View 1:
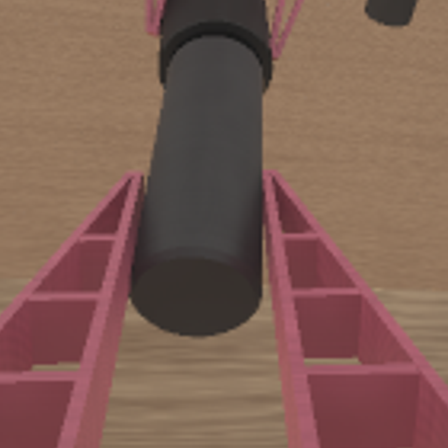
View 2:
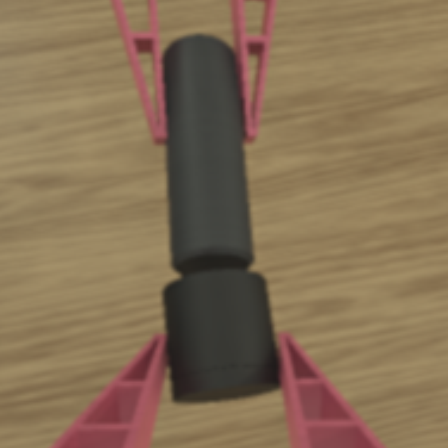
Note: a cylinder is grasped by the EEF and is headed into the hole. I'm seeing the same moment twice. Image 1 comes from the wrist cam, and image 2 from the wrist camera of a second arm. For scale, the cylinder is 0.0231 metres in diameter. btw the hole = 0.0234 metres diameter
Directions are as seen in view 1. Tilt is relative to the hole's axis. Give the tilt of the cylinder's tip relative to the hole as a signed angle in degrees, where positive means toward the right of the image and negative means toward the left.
+3°
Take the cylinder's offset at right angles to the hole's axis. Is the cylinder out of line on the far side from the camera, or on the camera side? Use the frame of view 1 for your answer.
On the camera side, 2 mm.
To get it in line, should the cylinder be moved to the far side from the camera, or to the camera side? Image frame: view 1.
To the far side from the camera, 2 mm.
